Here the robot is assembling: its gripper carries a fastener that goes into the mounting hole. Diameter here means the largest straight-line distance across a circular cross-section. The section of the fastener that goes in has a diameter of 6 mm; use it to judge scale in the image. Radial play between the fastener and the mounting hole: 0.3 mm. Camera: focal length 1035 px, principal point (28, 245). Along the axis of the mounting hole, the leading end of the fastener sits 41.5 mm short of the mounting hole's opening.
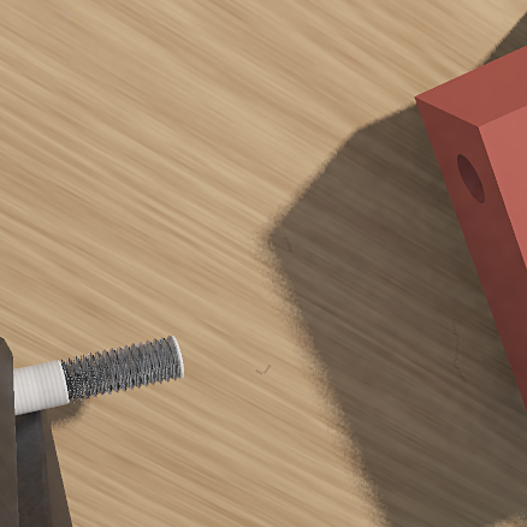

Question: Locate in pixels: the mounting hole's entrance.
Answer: (470, 178)
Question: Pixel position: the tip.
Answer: (177, 356)
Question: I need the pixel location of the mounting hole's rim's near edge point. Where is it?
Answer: (477, 175)
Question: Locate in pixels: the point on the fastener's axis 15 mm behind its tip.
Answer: (65, 381)
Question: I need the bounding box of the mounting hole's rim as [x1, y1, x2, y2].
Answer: [456, 154, 485, 203]
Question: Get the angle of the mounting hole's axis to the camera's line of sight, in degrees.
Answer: 74
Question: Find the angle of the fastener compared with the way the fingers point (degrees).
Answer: 84
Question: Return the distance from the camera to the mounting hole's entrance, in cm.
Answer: 13.8 cm
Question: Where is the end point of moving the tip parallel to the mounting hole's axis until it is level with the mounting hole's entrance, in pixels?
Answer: (483, 223)
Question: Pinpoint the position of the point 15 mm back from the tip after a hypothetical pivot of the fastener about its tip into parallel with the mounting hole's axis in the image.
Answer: (72, 402)
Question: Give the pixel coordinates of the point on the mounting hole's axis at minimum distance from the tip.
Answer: (158, 316)
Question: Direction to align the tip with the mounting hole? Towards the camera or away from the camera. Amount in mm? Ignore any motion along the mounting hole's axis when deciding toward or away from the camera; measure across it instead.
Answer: 3.7 mm towards
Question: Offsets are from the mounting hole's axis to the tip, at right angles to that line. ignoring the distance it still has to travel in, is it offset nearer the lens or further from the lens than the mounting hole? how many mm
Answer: further from the lens, 3.7 mm
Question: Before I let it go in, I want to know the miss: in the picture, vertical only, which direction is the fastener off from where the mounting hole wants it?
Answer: Down
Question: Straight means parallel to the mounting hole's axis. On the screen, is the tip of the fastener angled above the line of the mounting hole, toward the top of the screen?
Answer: No
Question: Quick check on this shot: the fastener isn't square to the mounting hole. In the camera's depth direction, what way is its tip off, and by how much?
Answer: Away from the camera, 12°
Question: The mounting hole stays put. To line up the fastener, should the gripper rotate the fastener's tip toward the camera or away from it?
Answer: Rotate the tip 12° toward the camera.
